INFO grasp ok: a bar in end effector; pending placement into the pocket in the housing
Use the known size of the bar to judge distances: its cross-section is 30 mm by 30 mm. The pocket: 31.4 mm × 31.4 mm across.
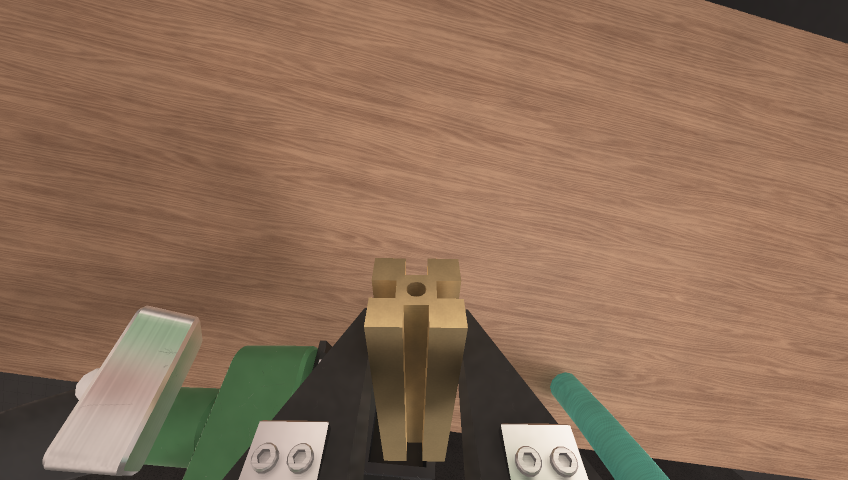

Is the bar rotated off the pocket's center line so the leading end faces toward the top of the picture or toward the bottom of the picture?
down
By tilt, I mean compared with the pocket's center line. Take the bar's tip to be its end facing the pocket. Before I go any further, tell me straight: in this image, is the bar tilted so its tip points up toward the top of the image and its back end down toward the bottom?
No
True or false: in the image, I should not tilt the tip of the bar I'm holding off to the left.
False
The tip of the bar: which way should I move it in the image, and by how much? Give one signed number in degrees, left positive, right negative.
4°
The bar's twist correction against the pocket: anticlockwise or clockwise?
The twist correction is clockwise.
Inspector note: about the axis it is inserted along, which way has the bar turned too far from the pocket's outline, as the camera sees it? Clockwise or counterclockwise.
counterclockwise
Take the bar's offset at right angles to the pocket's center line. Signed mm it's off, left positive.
-7.1 mm
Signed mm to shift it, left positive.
7.1 mm
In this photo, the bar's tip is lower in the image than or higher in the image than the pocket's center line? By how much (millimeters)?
0.5 mm lower
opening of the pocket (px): (400,431)
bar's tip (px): (414,428)
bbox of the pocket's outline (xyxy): [368, 398, 429, 467]
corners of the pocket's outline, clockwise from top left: (376,398), (429,403), (426,467), (368,461)
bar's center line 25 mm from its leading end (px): (414,406)
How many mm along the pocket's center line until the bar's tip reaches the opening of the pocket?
Unclear from nearly end-on: roughly 0 to 20 mm. A side view would help.
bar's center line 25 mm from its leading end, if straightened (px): (418,420)
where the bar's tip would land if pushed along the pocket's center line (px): (412,432)
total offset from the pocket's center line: 7.1 mm
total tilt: 15°
